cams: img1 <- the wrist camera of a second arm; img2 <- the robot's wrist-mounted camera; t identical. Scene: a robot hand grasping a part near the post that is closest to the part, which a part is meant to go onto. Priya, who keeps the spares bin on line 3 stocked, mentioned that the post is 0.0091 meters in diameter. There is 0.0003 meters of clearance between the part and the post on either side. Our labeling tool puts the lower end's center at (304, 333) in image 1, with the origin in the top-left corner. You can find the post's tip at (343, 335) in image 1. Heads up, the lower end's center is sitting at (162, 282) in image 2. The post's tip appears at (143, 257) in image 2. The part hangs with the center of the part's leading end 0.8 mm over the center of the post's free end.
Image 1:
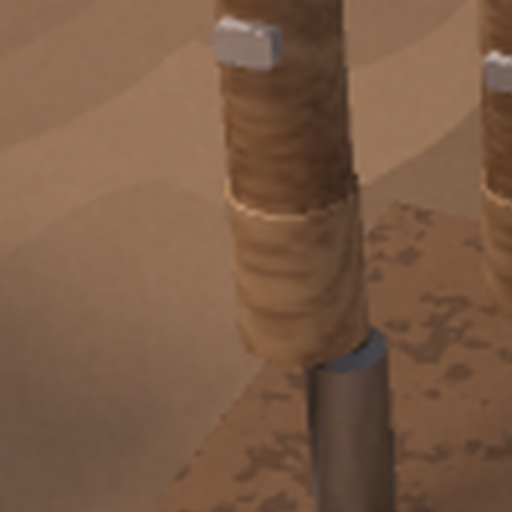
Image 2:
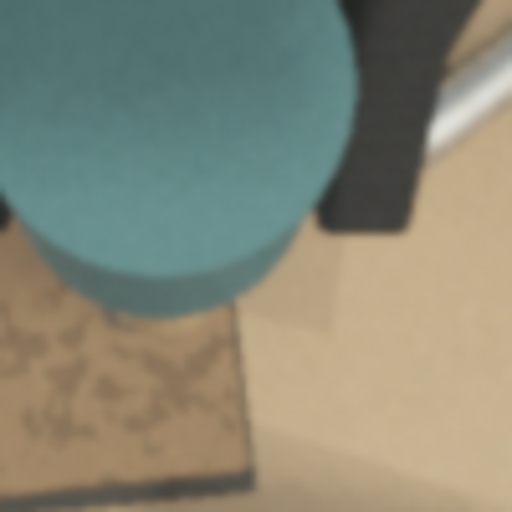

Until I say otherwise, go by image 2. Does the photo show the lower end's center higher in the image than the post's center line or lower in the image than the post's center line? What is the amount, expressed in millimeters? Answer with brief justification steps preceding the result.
Lower end at (162, 282), post at (143, 257)
Gap along the axis ≈ 0.8 mm
Pushed straight on, it lands at (161, 283)
Its miss has a component of 26.6 px down in the image
Scale that way ≈ 7.92 px/mm
Offset = 26.6 / 7.92 = 3.4 mm
=> 3.4 mm lower

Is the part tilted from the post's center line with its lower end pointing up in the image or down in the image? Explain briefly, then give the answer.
Lower end at (162, 282)
50 mm back along its center line: (162, 199)
If it were straight, that would be at (211, 167)
The difference has a component of 32.6 px down in the image
At about 11.37 px/mm, that's 32.6 / 11.37 = 2.9 mm
Its rear end leans asin(2.9 / 50) = 3° that way, so its lower end points up in the image
=> Up
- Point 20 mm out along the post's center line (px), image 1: (332, 182)
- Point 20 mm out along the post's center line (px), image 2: (156, 217)
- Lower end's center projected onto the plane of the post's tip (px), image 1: (305, 338)
